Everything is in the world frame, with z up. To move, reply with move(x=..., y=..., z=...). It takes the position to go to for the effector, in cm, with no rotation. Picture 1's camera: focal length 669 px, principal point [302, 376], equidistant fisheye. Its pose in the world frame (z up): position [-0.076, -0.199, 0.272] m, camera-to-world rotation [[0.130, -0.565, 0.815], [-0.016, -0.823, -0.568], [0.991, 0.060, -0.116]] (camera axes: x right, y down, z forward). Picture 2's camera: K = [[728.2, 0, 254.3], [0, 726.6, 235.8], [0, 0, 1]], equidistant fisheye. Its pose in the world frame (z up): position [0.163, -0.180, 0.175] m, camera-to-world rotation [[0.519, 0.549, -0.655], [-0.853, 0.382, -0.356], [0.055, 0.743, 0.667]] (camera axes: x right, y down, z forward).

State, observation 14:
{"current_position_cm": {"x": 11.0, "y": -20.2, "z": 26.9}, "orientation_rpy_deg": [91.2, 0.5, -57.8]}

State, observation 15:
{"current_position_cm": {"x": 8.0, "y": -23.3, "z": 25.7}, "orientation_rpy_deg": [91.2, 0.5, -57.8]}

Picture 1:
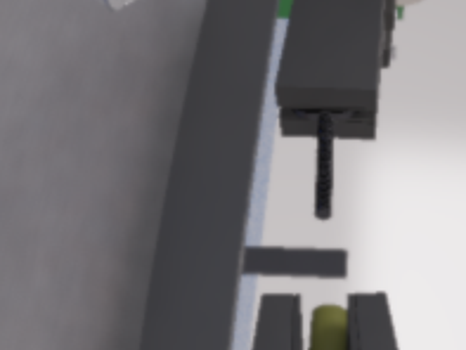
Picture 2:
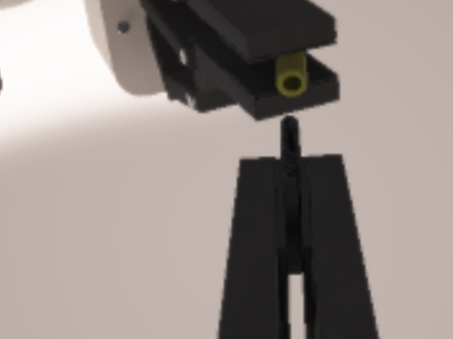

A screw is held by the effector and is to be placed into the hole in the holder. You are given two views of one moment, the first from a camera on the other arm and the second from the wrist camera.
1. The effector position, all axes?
{"x": 8.0, "y": -23.3, "z": 25.7}

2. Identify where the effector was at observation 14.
{"x": 11.0, "y": -20.2, "z": 26.9}
